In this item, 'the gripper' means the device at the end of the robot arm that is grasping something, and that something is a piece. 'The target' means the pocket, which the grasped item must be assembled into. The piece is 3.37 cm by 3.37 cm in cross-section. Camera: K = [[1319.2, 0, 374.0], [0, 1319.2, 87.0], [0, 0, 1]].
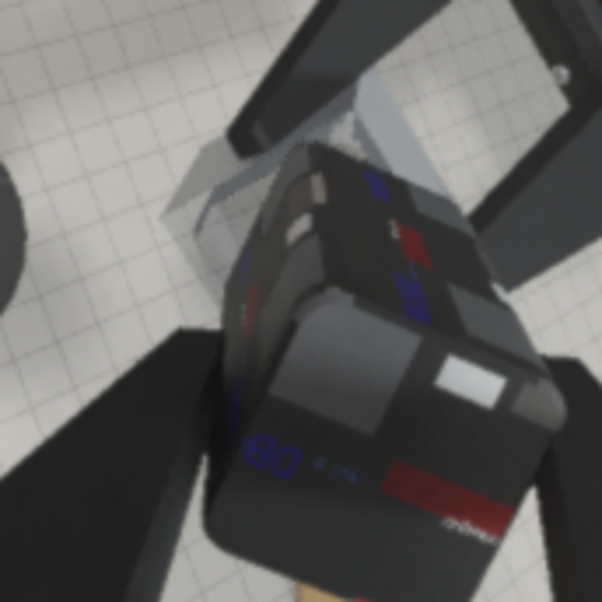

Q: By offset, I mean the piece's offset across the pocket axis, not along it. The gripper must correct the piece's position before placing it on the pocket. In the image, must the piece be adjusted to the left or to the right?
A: To the left
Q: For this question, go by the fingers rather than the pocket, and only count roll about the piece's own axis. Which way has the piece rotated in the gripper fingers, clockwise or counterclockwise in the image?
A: Clockwise
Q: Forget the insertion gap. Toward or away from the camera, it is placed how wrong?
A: Too much toward the camera
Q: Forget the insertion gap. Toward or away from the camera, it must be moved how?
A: Away from the camera
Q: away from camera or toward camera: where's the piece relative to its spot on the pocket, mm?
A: toward camera, 5.4 mm
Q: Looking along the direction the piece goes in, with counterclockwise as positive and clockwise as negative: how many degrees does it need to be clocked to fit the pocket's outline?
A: -34°
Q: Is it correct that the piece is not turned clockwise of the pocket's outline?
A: Yes
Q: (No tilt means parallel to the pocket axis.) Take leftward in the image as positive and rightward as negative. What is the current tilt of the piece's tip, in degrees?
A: 6°
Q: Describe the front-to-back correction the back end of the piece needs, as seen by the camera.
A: Leaning away from the camera
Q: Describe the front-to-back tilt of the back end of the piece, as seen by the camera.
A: Leaning toward the camera
